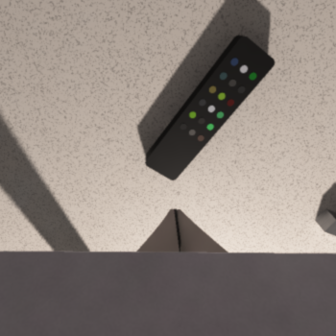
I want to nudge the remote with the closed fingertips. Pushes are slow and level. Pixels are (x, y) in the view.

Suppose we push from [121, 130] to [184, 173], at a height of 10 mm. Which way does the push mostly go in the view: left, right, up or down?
right

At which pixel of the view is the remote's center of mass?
[202, 115]

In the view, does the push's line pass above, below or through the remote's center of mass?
Below it

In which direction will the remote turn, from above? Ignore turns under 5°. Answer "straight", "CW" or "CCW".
CCW
